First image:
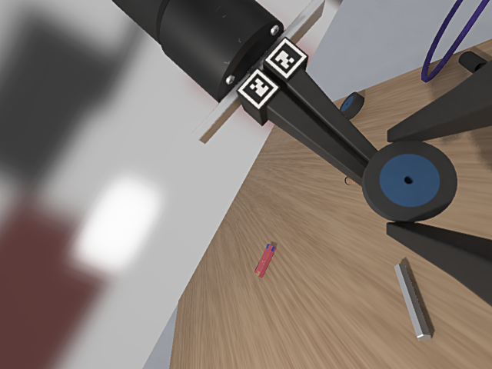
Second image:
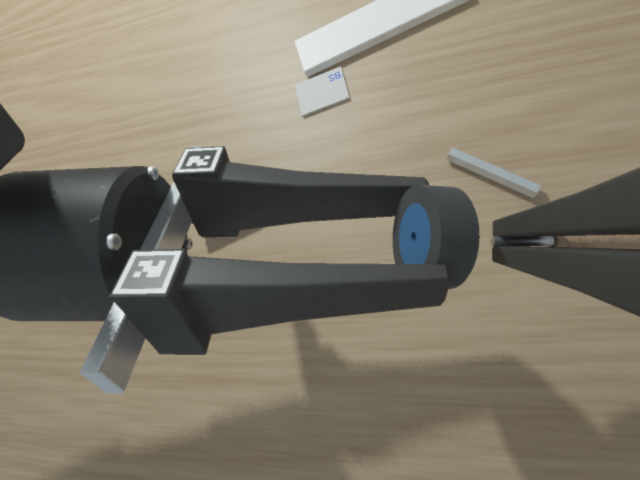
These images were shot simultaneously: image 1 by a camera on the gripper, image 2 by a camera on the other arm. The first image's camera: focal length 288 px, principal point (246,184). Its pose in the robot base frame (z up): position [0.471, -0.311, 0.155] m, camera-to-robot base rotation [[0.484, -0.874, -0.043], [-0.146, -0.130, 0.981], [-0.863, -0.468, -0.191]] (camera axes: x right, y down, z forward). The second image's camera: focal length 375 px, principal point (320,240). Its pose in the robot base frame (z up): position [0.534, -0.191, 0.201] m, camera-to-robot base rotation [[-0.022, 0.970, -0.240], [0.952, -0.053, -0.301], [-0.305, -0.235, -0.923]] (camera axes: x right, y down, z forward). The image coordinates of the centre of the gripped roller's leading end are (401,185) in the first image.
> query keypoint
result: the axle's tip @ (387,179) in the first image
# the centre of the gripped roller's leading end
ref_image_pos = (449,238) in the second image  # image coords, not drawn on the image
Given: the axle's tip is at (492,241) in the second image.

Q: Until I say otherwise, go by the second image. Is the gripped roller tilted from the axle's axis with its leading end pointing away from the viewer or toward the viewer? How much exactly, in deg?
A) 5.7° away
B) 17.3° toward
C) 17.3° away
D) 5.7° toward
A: C
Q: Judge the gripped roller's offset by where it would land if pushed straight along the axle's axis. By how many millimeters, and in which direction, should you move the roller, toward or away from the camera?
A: 2 mm toward the camera
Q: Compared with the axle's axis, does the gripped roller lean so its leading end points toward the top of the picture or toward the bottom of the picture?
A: down
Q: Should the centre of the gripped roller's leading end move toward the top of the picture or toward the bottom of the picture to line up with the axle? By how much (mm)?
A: down, 1 mm
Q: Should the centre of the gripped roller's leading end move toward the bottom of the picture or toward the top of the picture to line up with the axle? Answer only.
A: down
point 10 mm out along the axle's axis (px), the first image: (396,179)
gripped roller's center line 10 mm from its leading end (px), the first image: (406,181)
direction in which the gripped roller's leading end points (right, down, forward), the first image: [0.29, 0.17, 0.94]
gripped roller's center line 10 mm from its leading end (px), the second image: (423,237)
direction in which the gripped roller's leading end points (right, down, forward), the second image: [0.98, 0.03, 0.22]
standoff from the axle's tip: 14 mm
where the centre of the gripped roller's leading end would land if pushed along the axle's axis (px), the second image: (489,237)
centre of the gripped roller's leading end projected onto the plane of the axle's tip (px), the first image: (388,184)
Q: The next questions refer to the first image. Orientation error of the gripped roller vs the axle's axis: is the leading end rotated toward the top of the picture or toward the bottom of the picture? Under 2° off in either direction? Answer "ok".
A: down
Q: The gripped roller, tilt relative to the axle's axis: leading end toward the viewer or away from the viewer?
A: away
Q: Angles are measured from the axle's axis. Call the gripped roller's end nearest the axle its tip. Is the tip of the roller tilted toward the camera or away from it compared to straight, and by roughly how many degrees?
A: Away from the camera, 14.3°
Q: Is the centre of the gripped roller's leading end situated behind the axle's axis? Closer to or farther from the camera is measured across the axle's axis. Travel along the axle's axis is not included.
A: yes
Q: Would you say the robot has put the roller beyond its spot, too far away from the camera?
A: Yes
